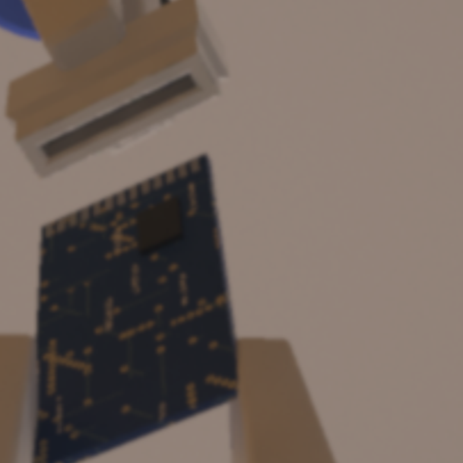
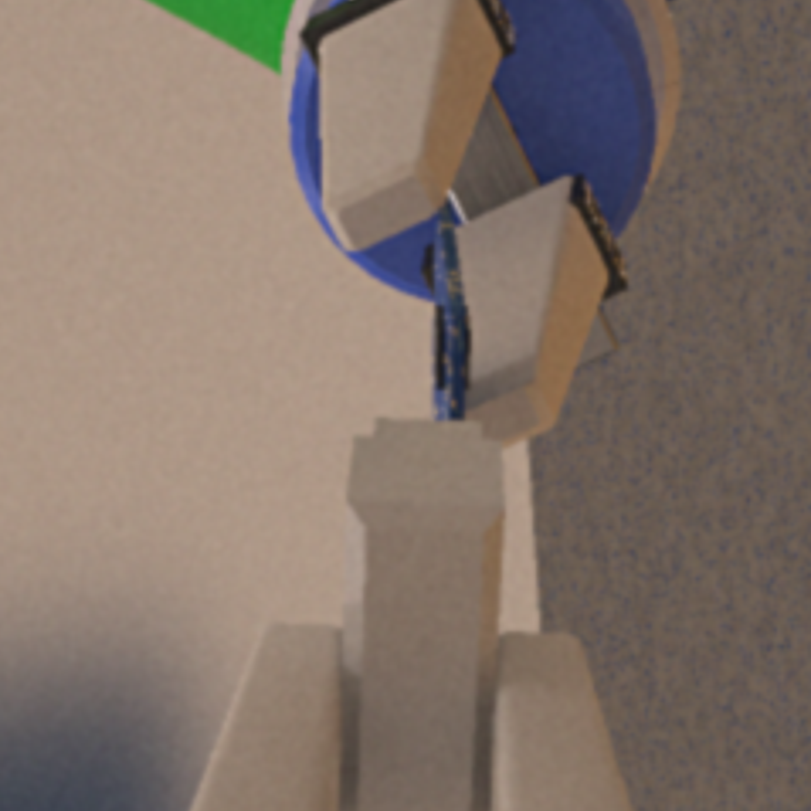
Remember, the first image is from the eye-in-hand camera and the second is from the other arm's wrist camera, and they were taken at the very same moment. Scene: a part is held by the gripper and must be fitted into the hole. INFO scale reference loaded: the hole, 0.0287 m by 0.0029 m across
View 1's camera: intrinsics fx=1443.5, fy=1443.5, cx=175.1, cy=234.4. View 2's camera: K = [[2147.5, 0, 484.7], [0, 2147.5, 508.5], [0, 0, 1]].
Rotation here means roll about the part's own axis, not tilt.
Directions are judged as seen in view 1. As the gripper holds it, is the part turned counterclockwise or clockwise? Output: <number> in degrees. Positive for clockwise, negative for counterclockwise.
-27.6
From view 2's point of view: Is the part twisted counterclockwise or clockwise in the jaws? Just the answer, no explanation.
Clockwise
